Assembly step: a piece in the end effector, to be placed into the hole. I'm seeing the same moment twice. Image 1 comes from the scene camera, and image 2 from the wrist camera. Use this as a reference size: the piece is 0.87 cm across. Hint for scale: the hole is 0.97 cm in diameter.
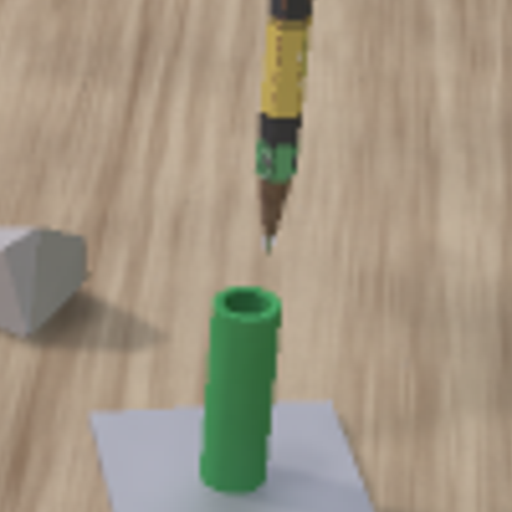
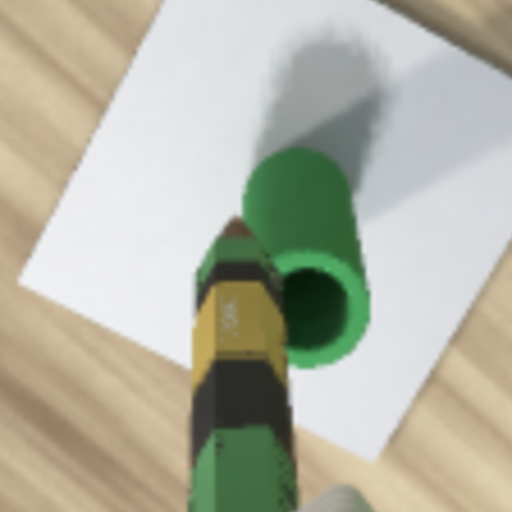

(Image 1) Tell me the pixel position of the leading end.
(267, 255)

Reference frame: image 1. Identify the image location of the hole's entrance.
(247, 302)

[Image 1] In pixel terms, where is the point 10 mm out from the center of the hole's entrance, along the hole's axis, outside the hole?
(251, 258)

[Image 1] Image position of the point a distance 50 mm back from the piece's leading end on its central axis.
(288, 28)

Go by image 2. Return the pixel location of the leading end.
(235, 217)

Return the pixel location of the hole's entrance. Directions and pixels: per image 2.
(308, 310)

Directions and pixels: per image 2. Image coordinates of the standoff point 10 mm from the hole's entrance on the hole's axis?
(311, 340)

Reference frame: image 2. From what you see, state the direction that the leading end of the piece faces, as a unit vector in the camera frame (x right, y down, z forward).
[-0.03, -0.42, 0.91]

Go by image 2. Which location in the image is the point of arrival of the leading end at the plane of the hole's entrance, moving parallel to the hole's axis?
(235, 208)

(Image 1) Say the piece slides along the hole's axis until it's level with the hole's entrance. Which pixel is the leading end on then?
(266, 269)

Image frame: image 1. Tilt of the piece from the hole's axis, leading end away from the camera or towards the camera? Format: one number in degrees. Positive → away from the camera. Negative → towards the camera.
0

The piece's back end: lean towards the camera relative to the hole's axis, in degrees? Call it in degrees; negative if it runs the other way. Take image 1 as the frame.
0

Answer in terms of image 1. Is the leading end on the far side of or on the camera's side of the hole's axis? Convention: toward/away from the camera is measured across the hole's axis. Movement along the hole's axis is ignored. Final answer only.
far side
